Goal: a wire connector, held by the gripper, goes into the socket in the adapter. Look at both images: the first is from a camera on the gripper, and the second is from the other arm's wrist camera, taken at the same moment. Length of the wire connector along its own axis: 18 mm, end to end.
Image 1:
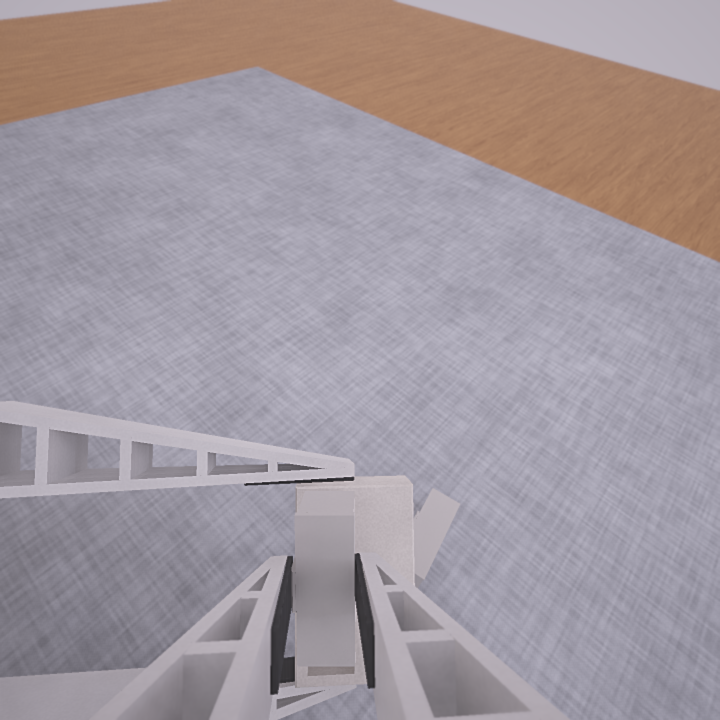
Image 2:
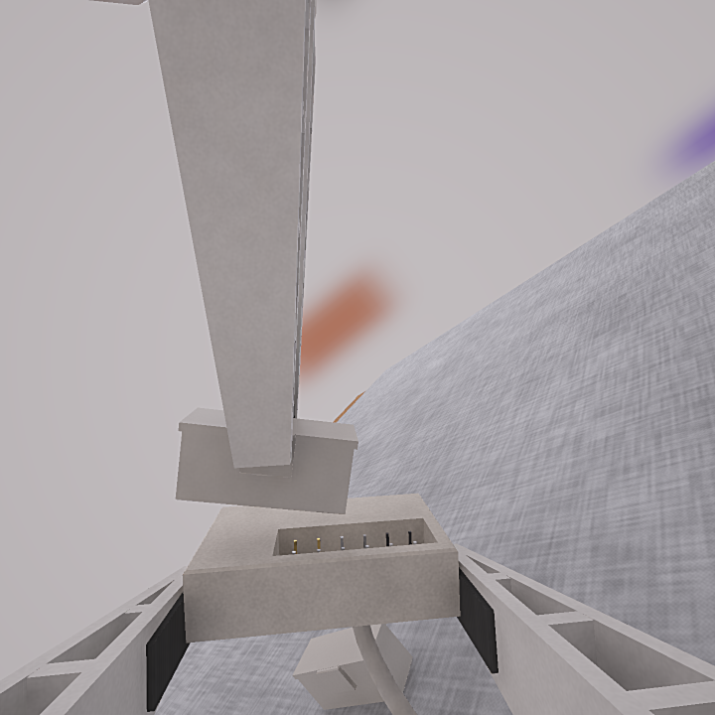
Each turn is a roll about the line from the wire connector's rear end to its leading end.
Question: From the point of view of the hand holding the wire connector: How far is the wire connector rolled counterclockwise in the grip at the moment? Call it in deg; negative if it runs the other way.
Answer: 0
